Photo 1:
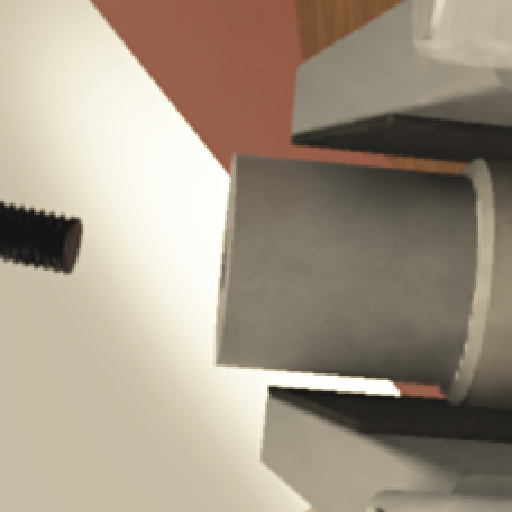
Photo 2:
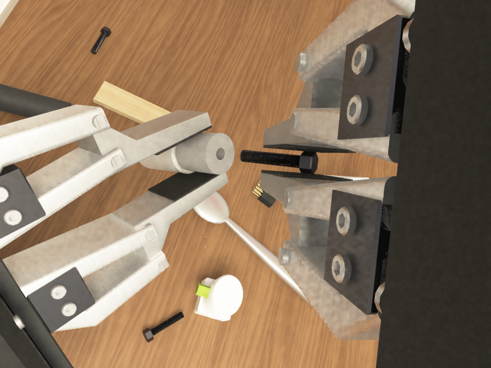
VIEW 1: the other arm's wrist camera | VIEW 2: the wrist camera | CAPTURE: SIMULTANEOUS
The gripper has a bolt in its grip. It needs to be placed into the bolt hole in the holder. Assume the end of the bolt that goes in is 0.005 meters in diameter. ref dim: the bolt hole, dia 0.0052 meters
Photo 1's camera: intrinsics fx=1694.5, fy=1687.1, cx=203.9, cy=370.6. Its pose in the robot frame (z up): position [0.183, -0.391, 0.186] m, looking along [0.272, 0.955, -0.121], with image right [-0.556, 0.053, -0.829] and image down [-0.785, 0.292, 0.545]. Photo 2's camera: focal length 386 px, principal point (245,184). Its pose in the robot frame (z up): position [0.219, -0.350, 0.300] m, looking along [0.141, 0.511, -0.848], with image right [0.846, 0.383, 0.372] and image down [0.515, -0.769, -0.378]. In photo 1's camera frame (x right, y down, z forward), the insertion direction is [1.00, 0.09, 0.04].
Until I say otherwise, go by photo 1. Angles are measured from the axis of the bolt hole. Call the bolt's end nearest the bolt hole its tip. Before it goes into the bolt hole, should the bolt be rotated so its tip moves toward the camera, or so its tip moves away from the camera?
It should be rotated so its tip moves away from the camera.
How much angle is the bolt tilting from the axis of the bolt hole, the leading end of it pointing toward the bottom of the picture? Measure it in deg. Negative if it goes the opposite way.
7
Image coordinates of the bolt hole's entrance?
(224,260)
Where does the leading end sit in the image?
(75,246)
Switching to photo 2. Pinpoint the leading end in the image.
(242,155)
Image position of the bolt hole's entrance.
(220,153)
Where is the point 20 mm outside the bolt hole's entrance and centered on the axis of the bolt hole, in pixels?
(257,157)
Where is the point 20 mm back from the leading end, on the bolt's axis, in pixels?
(288,160)
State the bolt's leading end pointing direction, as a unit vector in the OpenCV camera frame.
[-0.87, -0.13, 0.47]
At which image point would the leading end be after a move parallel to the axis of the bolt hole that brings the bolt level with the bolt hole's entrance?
(220,153)
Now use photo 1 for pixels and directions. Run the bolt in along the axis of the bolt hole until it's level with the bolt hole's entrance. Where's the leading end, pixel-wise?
(224,260)
